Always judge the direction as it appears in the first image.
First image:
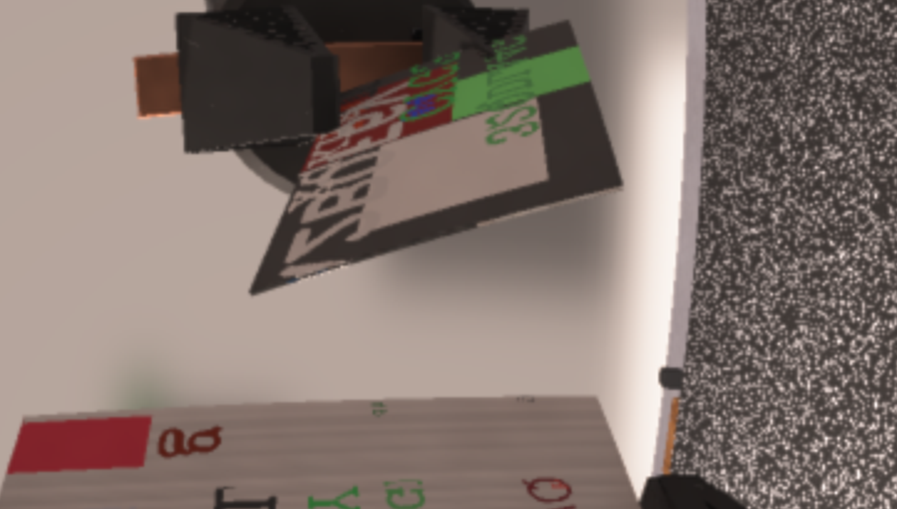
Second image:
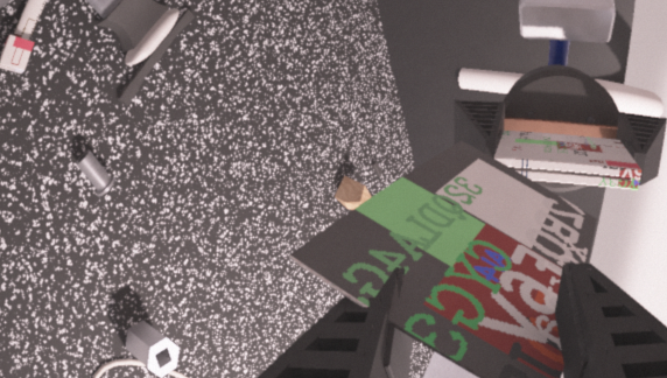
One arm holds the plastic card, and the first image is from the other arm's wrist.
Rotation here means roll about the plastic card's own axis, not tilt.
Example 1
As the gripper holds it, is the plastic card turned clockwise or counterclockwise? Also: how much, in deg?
counterclockwise, 26°

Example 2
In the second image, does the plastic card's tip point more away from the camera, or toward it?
away

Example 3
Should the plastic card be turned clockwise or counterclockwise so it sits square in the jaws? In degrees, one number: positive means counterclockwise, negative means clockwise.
-26
